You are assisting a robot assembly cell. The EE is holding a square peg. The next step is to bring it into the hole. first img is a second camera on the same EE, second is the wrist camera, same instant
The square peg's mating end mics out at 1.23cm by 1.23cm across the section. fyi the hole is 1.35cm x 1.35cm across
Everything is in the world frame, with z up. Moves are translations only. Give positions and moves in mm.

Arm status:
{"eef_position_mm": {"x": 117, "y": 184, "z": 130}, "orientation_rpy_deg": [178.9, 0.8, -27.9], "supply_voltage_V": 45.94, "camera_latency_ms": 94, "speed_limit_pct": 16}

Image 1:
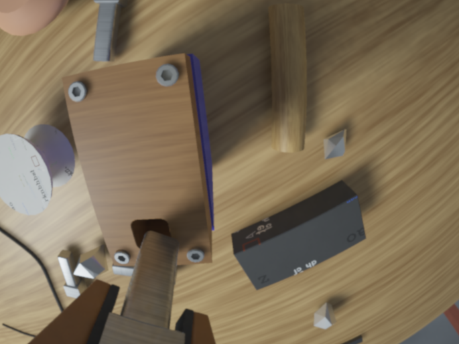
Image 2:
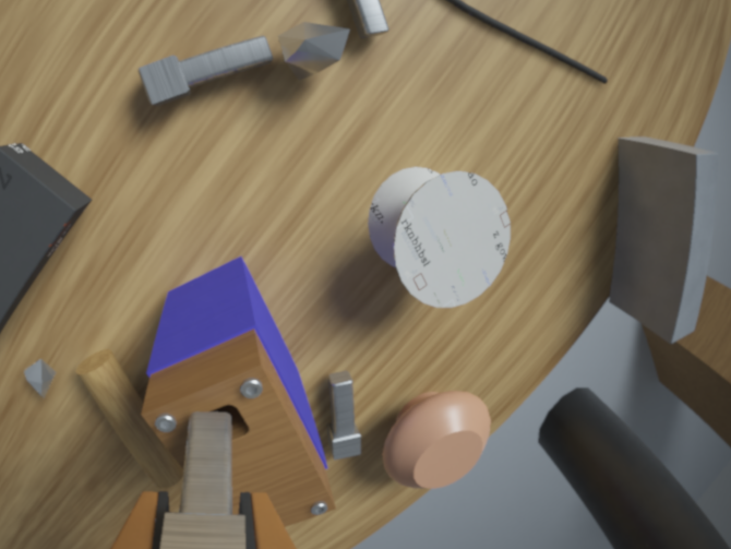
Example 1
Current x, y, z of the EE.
{"x": 117, "y": 184, "z": 130}
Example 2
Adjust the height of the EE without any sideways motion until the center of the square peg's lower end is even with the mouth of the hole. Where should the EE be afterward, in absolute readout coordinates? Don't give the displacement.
{"x": 117, "y": 184, "z": 128}
